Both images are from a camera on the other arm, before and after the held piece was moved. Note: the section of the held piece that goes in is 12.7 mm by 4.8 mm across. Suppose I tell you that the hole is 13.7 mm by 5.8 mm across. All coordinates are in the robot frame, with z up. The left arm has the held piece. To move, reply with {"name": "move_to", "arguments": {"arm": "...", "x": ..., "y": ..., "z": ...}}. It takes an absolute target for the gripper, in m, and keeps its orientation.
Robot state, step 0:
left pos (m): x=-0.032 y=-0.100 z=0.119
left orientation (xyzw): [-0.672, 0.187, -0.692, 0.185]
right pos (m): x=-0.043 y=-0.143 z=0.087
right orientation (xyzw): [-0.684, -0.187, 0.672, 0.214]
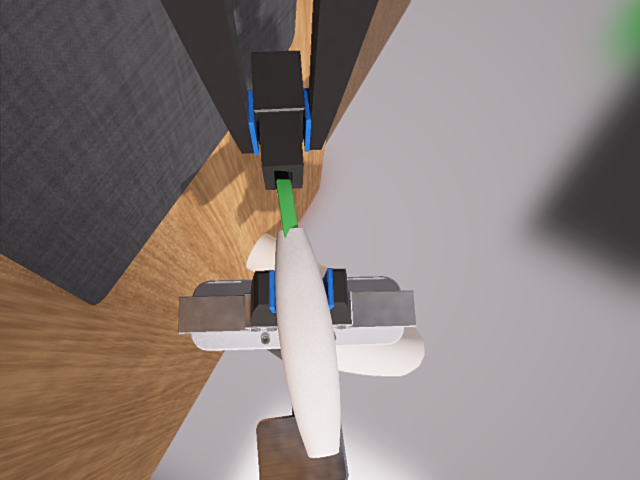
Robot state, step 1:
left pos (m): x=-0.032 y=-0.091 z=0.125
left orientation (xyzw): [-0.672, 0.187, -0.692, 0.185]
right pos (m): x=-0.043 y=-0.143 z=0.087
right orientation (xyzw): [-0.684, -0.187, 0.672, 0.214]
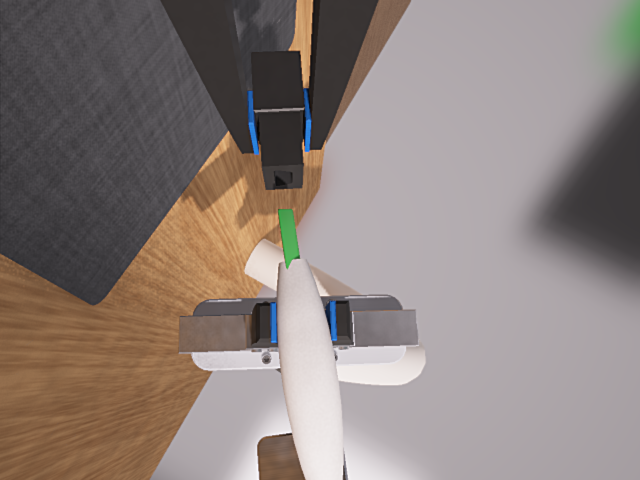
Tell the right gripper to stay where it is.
{"name": "move_to", "arguments": {"arm": "right", "x": -0.043, "y": -0.143, "z": 0.087}}
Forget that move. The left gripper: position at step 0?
x=-0.032 y=-0.100 z=0.119
